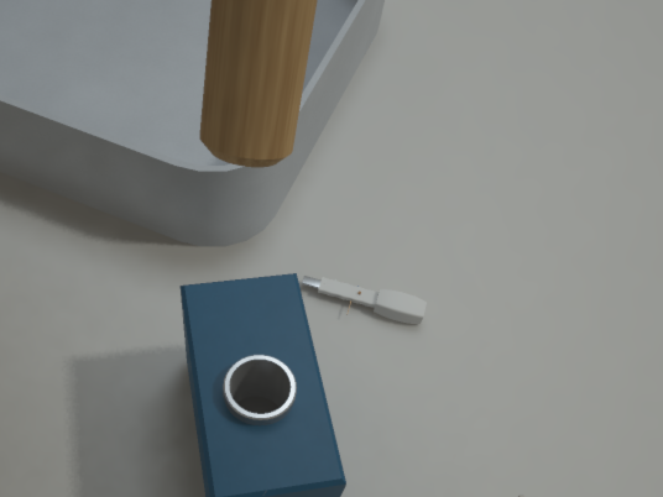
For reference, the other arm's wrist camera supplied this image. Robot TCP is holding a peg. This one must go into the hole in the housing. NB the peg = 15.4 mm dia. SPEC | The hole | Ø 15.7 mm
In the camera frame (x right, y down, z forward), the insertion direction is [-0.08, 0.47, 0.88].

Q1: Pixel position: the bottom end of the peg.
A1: (245, 155)
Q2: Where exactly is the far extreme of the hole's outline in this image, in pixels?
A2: (261, 359)
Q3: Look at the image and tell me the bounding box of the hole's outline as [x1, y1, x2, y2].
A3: [229, 358, 290, 414]
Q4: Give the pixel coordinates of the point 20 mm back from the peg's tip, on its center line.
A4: (261, 22)
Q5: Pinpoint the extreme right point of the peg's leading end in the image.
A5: (278, 160)
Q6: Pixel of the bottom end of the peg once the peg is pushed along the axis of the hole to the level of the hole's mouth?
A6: (236, 365)
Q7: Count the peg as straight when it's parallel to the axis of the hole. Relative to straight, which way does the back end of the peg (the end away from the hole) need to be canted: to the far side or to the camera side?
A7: Camera side
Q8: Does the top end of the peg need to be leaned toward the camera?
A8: Yes
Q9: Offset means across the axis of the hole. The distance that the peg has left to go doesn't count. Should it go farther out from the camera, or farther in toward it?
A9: Farther in toward the camera, 5.4 mm.
